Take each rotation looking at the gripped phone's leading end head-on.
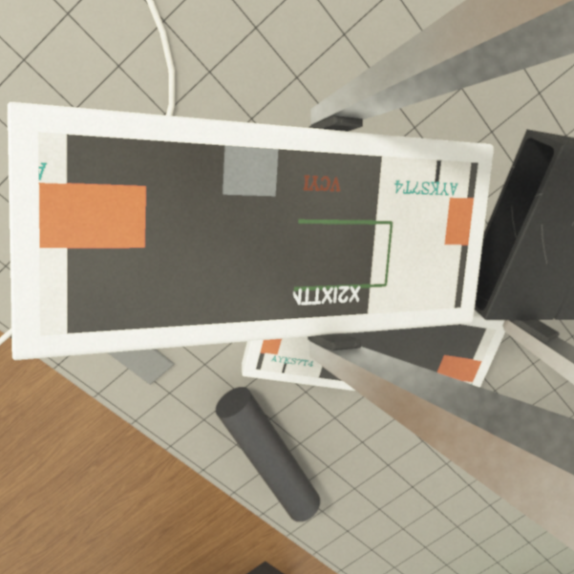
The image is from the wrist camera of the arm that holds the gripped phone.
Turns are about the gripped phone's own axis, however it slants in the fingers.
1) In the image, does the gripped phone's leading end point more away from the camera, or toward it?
away
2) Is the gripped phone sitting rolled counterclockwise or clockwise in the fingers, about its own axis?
counterclockwise
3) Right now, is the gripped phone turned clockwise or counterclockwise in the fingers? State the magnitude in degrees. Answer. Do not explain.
counterclockwise, 9°
